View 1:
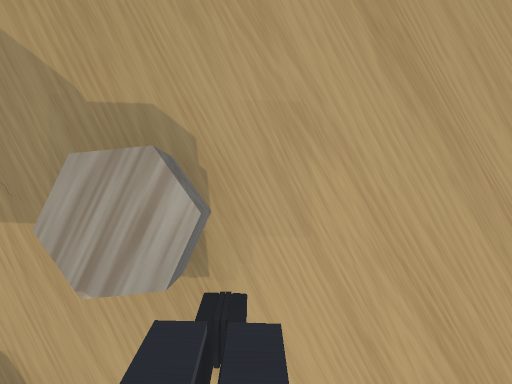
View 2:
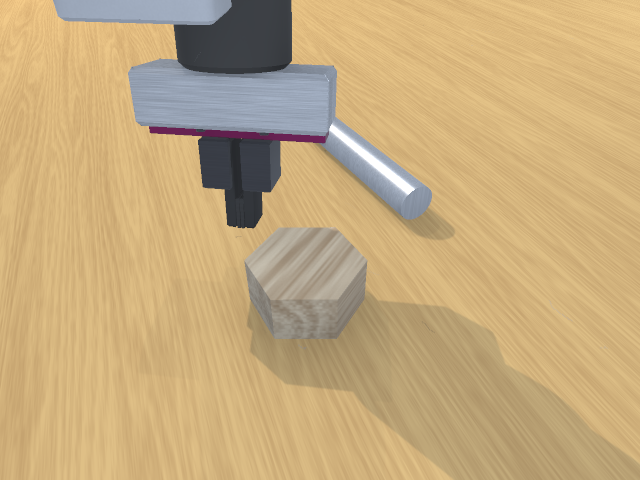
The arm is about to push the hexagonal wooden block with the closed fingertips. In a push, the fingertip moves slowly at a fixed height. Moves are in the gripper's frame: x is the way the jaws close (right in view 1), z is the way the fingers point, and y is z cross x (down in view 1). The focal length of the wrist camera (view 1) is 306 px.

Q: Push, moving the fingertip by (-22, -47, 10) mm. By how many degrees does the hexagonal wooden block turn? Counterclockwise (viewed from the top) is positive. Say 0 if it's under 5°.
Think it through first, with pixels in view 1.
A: The push goes from (225, 313) to (174, 192).
In view 1, it goes mostly up.
The center of mass is at (132, 219). Projected to the push's height, it's at (122, 220).
The push's line passes right of the center of mass.
Pushing up, right of the center of mass, turns it counterclockwise.
Answer: 28

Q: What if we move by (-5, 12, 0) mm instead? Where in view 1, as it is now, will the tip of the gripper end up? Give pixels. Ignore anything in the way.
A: (213, 340)

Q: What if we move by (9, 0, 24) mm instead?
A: (249, 284)

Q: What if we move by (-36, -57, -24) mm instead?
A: (97, 175)
